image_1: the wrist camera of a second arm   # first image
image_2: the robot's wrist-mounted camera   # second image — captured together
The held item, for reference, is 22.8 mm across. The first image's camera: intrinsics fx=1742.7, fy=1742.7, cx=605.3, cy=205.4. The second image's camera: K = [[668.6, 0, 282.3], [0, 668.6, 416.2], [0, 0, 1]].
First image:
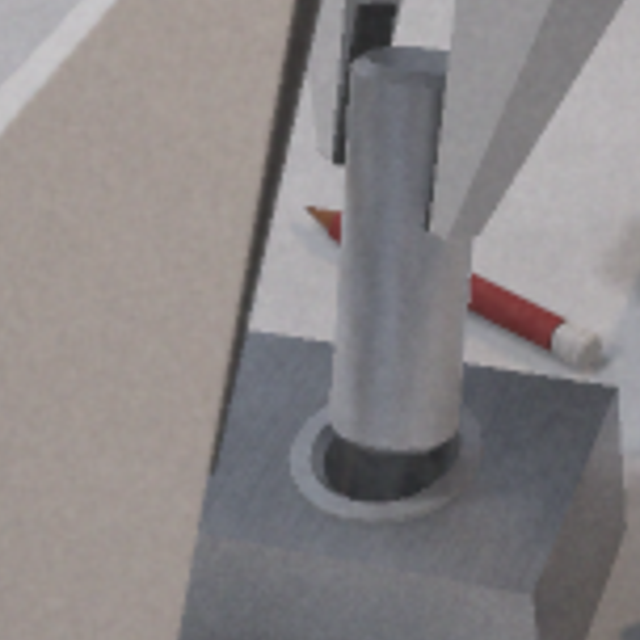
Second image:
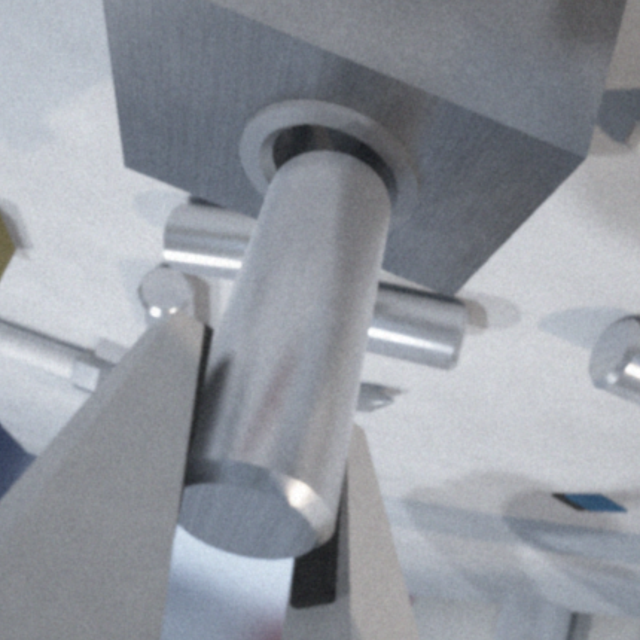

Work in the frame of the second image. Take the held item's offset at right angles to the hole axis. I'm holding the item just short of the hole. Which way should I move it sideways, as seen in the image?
Left.

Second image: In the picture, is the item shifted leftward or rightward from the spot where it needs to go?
It's shifted rightward.

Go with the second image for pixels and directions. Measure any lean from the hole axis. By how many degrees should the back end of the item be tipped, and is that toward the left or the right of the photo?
3°, toward the left.

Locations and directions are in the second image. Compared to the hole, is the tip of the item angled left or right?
Left.

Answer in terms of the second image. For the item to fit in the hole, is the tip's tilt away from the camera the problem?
Yes

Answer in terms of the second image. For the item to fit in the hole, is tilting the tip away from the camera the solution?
No
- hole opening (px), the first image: (385, 448)
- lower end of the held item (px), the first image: (393, 432)
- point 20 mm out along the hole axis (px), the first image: (371, 365)
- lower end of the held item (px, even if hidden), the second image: (330, 201)
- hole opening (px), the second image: (326, 178)
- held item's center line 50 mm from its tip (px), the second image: (273, 410)
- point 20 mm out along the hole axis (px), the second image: (292, 269)
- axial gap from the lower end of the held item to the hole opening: 4.4 mm
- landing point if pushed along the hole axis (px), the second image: (337, 182)
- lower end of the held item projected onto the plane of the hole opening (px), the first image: (396, 449)

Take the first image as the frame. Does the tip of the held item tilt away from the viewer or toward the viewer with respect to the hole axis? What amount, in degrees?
toward, 17°

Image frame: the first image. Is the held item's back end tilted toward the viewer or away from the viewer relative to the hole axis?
away
